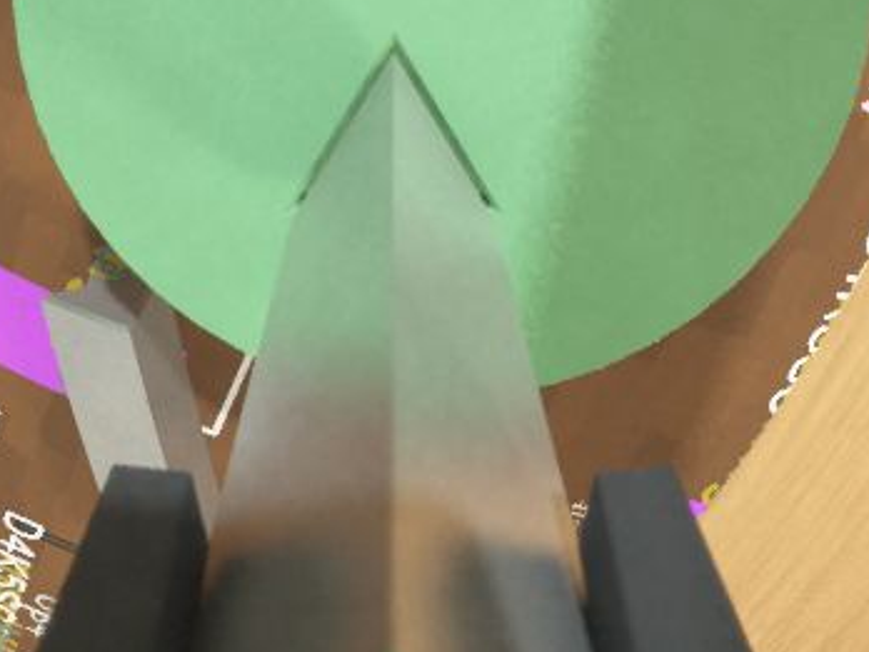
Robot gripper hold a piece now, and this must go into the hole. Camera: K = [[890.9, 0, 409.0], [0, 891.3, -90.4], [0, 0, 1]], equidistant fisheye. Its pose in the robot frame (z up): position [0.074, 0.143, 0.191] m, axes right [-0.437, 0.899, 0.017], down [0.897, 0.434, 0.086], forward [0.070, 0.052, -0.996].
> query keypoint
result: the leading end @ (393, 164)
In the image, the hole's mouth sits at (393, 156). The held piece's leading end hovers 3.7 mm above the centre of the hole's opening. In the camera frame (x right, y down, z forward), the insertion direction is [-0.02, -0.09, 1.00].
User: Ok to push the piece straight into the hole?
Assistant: Yes. It's lined up and straight, so push it straight in.
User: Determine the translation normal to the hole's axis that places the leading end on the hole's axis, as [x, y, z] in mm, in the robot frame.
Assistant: [0.0, 0.0, 0.0]
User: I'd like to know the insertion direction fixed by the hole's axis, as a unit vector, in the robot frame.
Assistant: [0.00, 0.00, -1.00]
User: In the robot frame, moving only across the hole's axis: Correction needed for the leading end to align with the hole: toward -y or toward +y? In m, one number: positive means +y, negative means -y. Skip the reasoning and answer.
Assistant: 0.000
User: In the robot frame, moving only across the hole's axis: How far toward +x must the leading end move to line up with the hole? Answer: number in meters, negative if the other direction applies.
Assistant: 0.000
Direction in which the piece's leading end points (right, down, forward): [-0.02, -0.09, 1.00]
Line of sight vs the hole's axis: 21°
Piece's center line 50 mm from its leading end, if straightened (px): (393, 316)
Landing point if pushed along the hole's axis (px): (393, 156)
